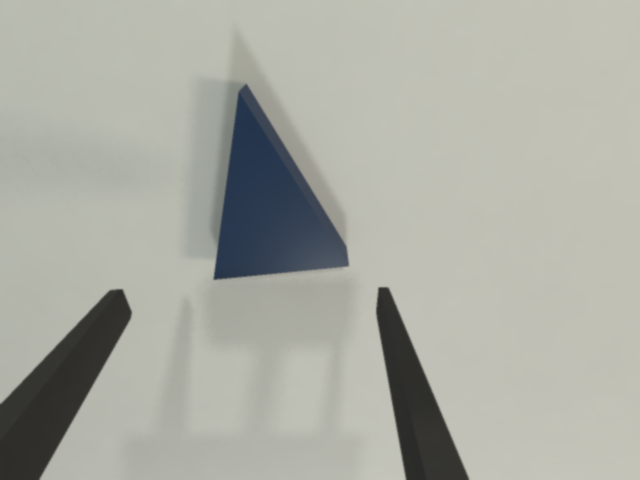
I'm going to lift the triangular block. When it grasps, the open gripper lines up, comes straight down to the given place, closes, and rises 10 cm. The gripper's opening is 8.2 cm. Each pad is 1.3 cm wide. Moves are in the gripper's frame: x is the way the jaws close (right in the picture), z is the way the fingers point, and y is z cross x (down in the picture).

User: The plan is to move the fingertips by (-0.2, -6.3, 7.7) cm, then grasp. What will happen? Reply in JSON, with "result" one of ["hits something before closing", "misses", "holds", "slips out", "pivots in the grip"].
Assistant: {"result": "misses"}

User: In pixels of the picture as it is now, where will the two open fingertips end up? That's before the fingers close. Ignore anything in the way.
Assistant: (161, 59) and (358, 58)

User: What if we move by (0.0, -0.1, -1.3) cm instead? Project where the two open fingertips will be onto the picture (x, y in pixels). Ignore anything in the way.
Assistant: (107, 326) and (383, 324)

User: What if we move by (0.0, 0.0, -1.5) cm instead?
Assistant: (104, 335) and (384, 333)
